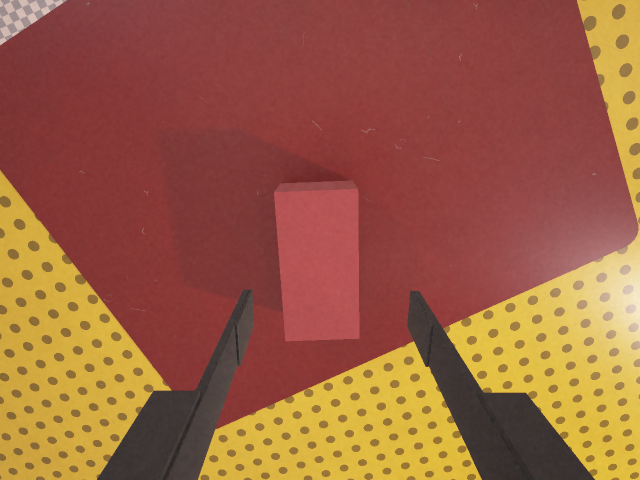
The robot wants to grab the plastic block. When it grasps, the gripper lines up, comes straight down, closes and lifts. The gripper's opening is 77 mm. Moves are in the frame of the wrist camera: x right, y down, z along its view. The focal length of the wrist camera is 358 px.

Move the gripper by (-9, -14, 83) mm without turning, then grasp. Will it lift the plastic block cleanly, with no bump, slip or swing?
Yes

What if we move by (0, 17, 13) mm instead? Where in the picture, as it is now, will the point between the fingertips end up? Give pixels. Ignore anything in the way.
(330, 335)

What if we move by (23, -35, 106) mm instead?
(356, 238)
